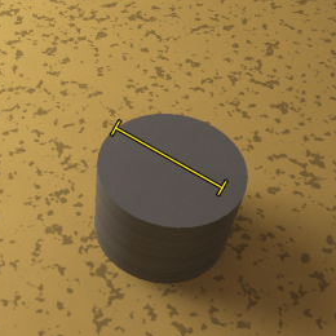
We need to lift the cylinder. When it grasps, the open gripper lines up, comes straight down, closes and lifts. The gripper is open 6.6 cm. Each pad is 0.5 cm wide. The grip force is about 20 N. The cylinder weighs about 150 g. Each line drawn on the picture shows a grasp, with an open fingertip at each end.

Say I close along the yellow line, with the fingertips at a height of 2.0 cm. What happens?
A finger hits the cylinder on the way in.
